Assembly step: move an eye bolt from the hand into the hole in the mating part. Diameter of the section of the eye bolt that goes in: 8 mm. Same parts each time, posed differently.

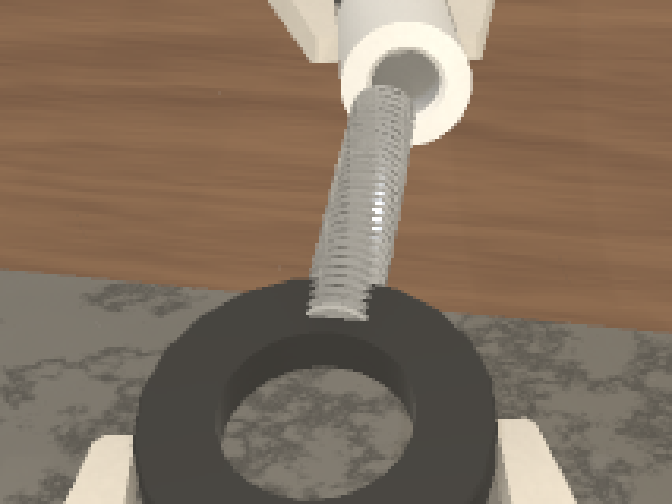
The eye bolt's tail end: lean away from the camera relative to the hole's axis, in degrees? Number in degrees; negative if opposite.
16

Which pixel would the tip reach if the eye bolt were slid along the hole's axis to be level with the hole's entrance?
[380, 90]

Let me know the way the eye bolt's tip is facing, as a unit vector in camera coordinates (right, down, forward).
[0.13, -0.50, 0.85]

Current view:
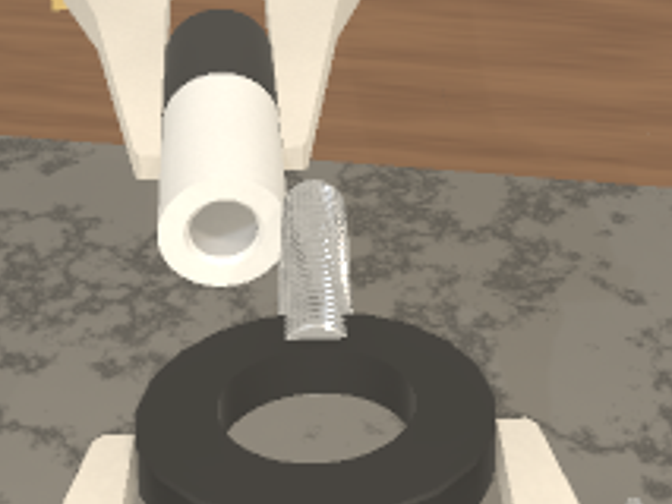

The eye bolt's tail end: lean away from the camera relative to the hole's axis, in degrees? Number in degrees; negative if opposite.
-11

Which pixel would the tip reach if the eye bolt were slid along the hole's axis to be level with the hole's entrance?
[313, 204]

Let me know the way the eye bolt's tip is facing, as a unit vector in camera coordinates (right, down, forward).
[-0.07, -0.21, 0.98]

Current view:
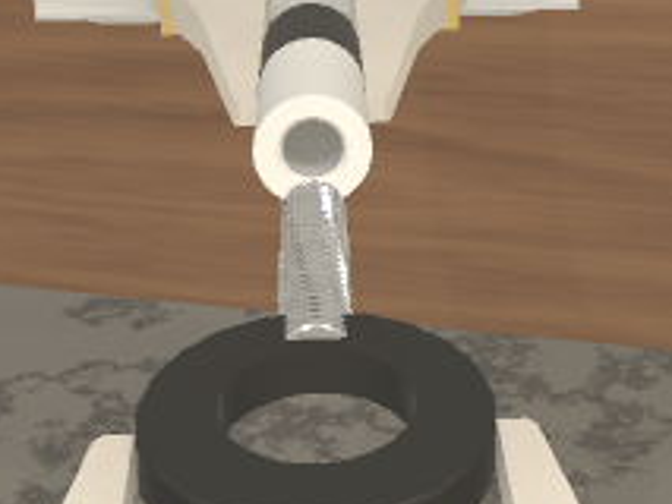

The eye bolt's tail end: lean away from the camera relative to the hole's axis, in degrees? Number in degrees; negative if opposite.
0

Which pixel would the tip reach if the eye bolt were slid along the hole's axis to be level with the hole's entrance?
[312, 150]

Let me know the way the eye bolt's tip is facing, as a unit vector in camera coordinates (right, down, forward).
[-0.07, -0.21, 0.98]

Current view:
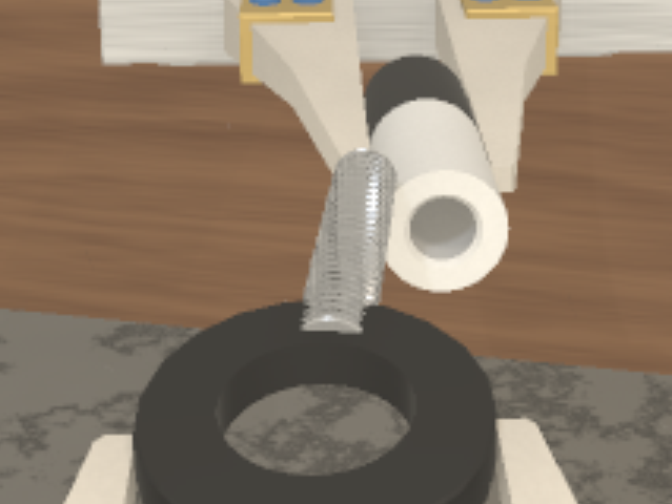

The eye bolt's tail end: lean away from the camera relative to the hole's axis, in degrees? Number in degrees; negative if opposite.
4

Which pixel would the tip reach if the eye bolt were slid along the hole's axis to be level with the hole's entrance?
[365, 173]

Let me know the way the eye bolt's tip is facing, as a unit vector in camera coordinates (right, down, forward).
[0.08, -0.31, 0.95]

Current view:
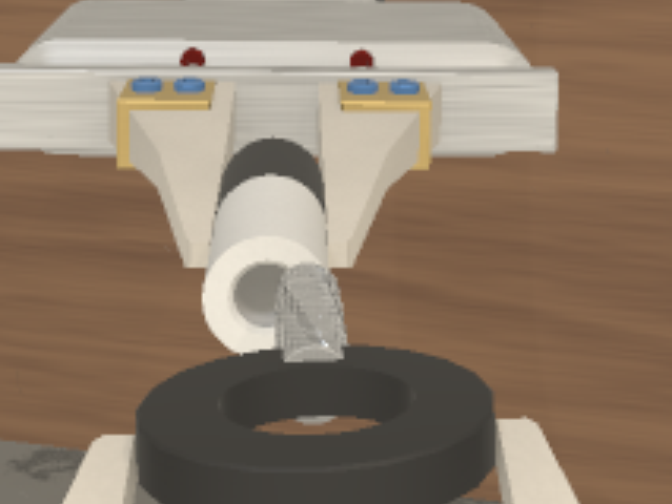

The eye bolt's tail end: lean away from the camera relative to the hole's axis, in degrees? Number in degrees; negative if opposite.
-8

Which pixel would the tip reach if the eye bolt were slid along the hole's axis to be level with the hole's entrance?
[306, 280]

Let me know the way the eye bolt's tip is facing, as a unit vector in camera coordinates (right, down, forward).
[-0.08, 0.03, 1.00]

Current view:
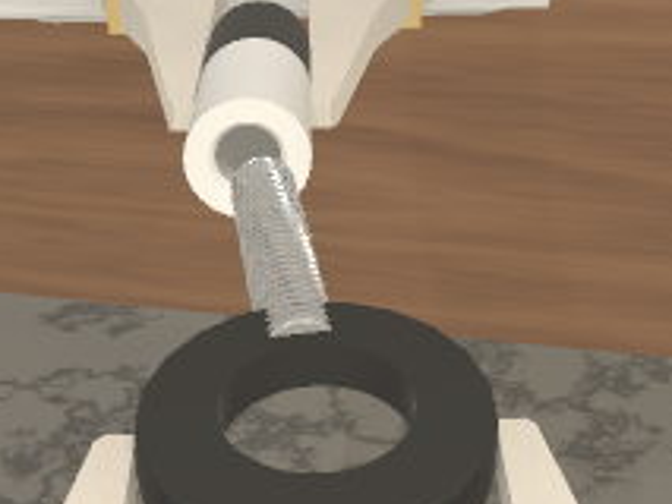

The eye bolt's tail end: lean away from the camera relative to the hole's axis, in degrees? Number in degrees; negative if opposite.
4

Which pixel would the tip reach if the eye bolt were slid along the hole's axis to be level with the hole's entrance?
[264, 157]

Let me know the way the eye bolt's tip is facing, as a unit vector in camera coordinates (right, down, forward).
[-0.20, -0.29, 0.94]

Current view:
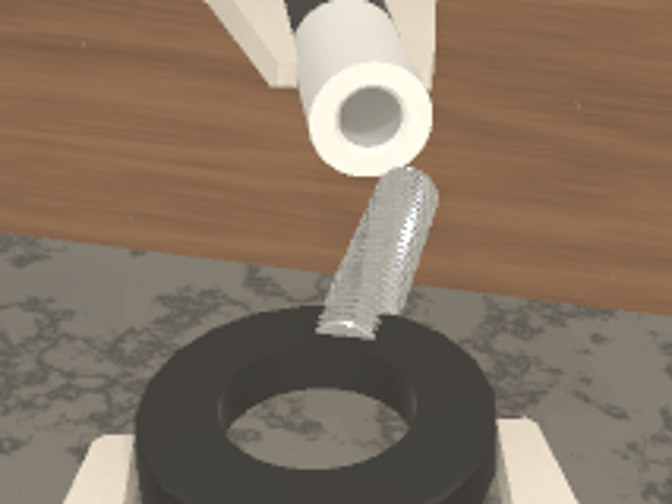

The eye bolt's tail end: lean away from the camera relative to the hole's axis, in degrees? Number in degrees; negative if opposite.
-7

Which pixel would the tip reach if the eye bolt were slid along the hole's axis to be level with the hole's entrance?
[389, 148]

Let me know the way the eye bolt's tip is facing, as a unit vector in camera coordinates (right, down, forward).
[0.19, -0.26, 0.95]

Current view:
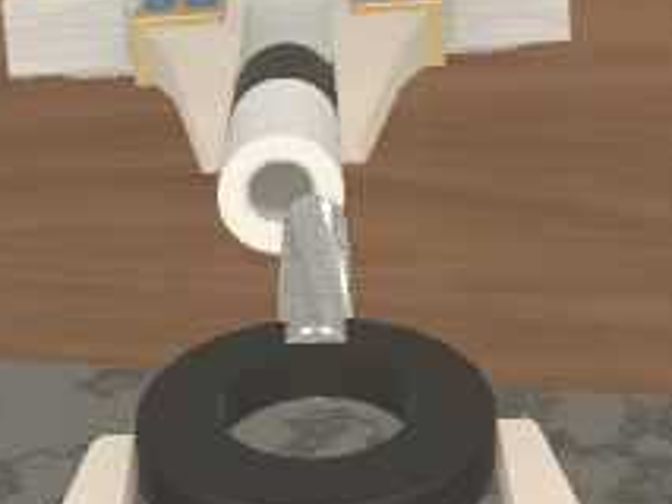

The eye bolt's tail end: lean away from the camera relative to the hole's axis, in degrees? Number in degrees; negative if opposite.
0

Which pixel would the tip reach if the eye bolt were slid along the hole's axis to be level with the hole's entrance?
[314, 198]

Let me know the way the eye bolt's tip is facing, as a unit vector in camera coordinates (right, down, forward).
[-0.06, -0.17, 0.98]
